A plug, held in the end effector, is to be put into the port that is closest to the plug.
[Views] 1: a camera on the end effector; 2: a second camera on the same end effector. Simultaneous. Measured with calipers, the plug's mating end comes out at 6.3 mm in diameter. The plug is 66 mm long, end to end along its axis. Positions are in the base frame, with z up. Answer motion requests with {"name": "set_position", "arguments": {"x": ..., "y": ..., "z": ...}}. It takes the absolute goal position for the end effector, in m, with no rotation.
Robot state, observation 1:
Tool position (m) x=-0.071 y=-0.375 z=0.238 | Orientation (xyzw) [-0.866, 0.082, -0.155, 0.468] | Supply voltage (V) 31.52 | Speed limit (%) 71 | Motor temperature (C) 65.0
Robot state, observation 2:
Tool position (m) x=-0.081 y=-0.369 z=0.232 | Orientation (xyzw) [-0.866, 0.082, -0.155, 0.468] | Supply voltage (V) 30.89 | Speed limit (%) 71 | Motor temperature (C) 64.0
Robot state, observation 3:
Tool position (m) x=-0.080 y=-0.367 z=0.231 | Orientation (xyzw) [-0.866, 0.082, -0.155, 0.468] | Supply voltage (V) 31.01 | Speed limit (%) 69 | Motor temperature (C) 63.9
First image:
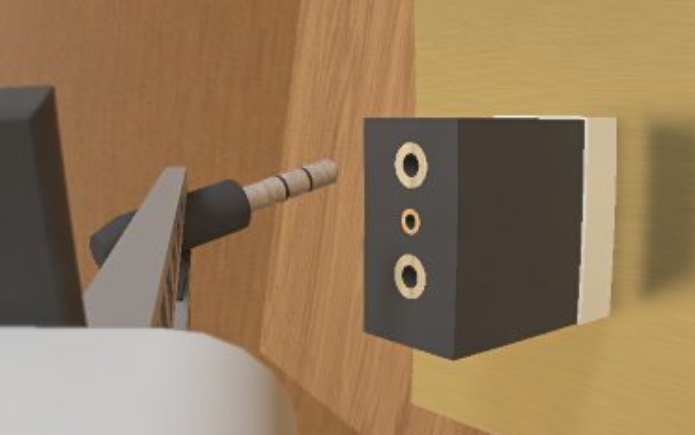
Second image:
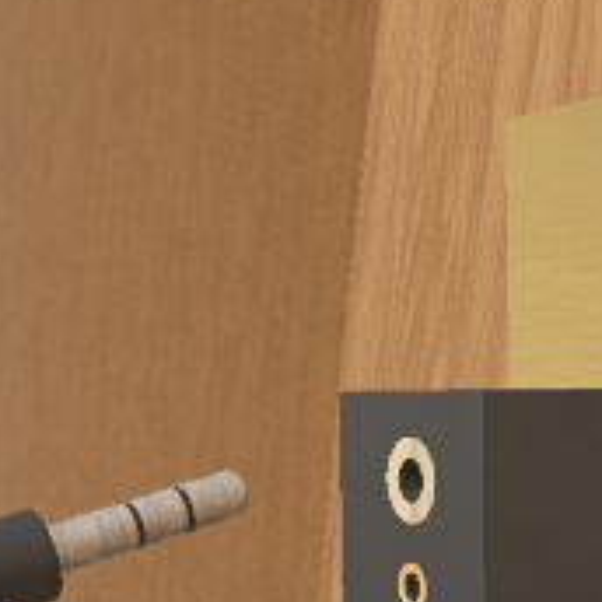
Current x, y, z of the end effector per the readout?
x=-0.080 y=-0.367 z=0.231
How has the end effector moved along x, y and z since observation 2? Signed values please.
x=0.001 y=0.002 z=-0.001
